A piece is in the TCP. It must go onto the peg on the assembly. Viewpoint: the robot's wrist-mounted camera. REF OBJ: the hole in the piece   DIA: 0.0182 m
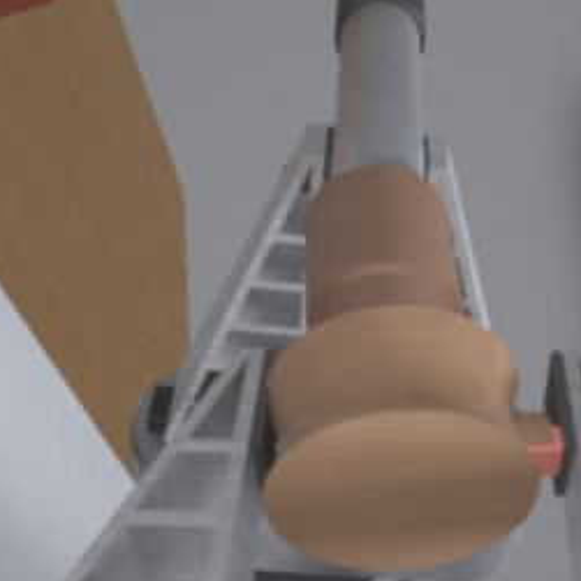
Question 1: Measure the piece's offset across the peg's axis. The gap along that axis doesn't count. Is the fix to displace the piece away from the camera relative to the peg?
Yes
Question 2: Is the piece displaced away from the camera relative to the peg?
No
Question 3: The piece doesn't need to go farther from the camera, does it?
Yes, it does.
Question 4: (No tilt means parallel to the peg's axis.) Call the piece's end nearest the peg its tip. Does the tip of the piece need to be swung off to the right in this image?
Yes.
